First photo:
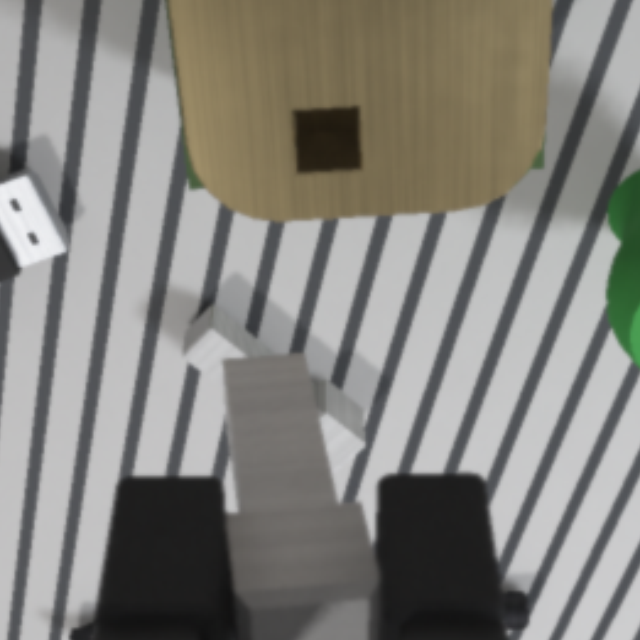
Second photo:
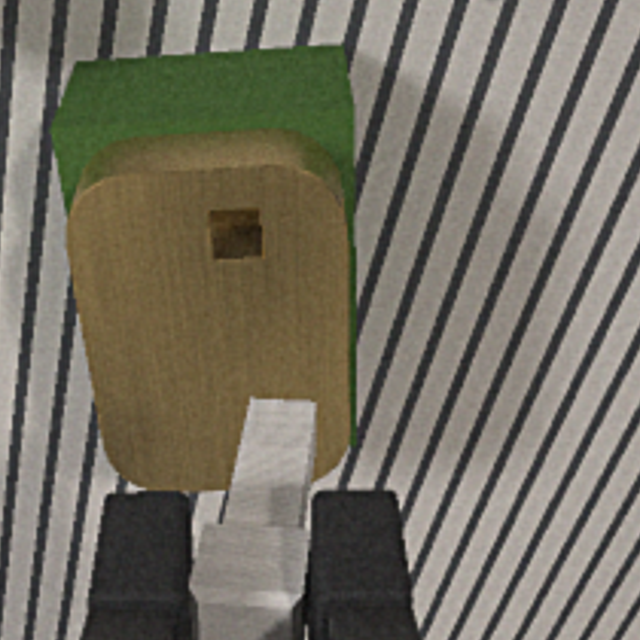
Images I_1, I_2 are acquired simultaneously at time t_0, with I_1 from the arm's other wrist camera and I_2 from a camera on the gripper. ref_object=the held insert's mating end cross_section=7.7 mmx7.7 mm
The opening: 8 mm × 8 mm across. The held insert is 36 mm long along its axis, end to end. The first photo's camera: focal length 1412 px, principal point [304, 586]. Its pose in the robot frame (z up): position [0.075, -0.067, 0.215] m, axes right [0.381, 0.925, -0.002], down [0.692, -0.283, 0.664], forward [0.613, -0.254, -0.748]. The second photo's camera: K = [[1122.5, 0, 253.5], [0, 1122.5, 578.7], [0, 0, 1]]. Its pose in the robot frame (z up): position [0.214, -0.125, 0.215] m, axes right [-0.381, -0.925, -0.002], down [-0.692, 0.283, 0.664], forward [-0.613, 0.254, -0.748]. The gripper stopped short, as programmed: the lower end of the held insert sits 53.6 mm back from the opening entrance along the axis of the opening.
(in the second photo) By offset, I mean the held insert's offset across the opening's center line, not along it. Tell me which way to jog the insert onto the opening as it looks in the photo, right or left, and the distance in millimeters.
Left, 6 millimeters
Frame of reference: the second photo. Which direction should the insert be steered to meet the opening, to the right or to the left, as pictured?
It should be steered to the left.
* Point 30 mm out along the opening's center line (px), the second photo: [232, 331]
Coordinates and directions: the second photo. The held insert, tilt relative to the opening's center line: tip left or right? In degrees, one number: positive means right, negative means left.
7
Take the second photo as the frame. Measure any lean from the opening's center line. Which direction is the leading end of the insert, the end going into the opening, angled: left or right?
right
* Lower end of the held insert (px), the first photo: [264, 389]
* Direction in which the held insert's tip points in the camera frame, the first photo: [-0.12, -0.65, 0.75]
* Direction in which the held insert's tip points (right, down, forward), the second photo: [0.12, -0.67, 0.73]
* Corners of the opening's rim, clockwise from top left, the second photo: [207, 211], [260, 208], [263, 257], [212, 260]
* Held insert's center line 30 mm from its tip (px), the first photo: [301, 596]
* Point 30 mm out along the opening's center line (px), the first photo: [329, 261]
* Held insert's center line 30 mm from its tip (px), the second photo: [252, 596]
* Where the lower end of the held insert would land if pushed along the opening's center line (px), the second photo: [277, 231]
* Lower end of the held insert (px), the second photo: [283, 425]
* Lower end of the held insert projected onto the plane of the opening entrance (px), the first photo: [274, 145]
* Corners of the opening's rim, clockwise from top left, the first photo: [292, 111], [358, 107], [361, 170], [296, 174]
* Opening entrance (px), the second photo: [235, 235]
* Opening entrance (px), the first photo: [327, 141]
